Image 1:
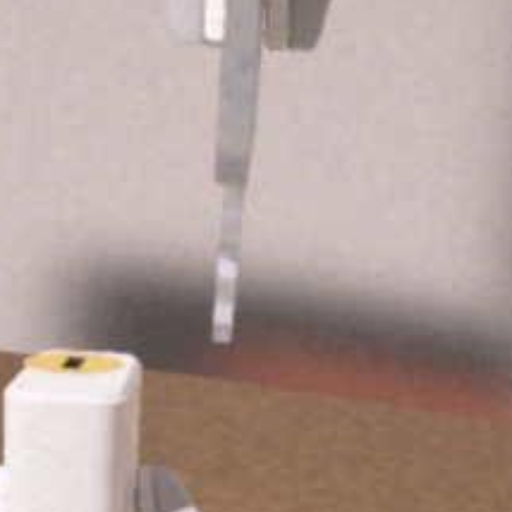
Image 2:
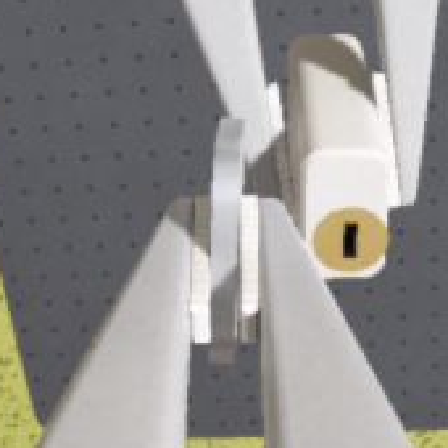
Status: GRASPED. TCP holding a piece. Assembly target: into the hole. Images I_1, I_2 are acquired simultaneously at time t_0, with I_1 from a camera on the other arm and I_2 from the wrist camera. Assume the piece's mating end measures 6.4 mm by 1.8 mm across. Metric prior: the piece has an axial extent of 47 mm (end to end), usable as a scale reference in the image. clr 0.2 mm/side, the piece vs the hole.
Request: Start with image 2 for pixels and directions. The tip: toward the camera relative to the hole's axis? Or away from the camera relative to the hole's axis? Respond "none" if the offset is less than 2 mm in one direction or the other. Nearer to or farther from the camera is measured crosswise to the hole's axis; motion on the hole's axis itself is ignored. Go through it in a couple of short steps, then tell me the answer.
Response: Image 2: tip at (235, 179), hole at (350, 240)
Image 1: tip at (221, 337), hole at (73, 363)
Let g be the gap along the axis, d the offset away from image 2's camera, and s the offset to the right in image 2
s ≈ -16.7 mm
In image 2 it looks -11.5 mm out along the axis: 0.53 g + 0.84 d + 0.07 s = -11.5
In image 1 it looks 3.2 mm out along the axis: 0.98 g + 0.22 d + 0.01 s = 3.2
Solving: g = 7.2 mm, d = -16.9 mm
So: toward
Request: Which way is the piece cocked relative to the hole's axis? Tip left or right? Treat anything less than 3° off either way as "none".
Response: none
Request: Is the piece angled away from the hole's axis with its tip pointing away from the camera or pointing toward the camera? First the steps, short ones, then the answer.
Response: Tip at (235, 179)
30 mm back along its center line: (228, 229)
If it were straight, that would be at (235, 294)
The difference has a component of 59.8 px toward the camera
At about 6.79 px/mm, that's 59.8 / 6.79 = 8.8 mm
Its tail end leans asin(8.8 / 30) = 17° that way, so its tip points away from the camera
So: away
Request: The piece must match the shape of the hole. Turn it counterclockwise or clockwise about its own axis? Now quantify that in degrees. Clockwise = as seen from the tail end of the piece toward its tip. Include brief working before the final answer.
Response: Across its tip, its midline runs from (229, 179) to (242, 180)
Matched to the hole, that would run from (229, 179) to (242, 179)
So it's rolled about 2° clockwise
So: counterclockwise, 2°
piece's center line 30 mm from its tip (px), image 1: (243, 62)
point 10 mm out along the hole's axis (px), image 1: (75, 283)
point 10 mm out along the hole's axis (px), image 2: (355, 274)
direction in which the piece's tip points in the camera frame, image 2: [0.01, -0.23, 0.97]
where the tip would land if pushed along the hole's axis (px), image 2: (235, 157)
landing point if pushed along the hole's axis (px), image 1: (217, 403)
